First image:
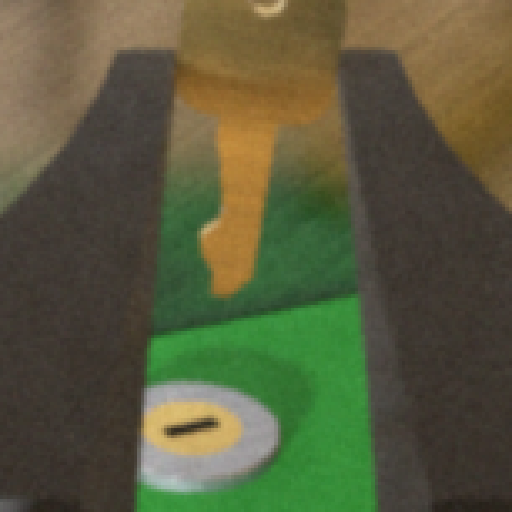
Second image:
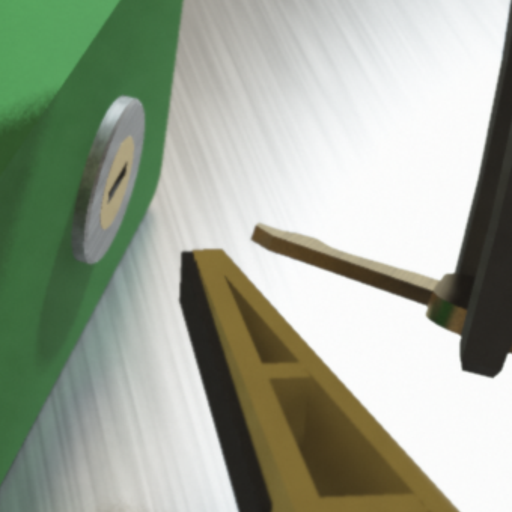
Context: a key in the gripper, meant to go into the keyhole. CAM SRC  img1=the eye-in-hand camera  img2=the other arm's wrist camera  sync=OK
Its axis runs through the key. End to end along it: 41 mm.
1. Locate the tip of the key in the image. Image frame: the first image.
[220, 291]
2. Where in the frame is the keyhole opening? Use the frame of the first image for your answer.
[191, 427]
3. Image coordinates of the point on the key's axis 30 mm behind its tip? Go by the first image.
[257, 58]
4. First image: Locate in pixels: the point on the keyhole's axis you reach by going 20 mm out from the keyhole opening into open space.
[198, 289]
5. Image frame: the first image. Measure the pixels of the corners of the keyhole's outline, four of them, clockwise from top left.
[160, 428], [212, 416], [222, 426], [169, 438]
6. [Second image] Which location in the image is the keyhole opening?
[117, 183]
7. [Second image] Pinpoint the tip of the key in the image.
[254, 231]
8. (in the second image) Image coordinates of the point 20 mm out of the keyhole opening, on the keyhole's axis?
[263, 223]
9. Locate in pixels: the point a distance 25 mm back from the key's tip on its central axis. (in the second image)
[451, 299]
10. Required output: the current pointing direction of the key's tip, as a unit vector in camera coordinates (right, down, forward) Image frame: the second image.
[-0.86, -0.34, 0.38]
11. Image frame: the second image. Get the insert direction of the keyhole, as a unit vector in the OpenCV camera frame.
[-0.91, -0.28, 0.31]
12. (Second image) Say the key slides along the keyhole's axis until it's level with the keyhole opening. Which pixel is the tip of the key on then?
[110, 191]
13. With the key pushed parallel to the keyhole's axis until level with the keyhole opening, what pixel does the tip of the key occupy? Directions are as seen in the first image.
[212, 425]
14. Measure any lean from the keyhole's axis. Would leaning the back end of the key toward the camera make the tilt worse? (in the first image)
No
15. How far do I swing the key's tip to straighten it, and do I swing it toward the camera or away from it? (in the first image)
2°, away from the camera
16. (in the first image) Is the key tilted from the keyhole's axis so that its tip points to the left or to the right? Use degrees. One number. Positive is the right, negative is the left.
-5
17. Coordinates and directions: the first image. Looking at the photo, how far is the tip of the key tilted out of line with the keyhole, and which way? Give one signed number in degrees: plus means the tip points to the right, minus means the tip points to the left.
-5°
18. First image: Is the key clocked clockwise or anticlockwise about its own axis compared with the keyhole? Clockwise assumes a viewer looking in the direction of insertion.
Clockwise
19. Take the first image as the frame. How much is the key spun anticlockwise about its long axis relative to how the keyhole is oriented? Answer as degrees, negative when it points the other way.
-28
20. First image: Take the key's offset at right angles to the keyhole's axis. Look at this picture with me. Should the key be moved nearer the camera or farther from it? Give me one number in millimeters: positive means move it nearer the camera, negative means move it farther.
+0.7 mm
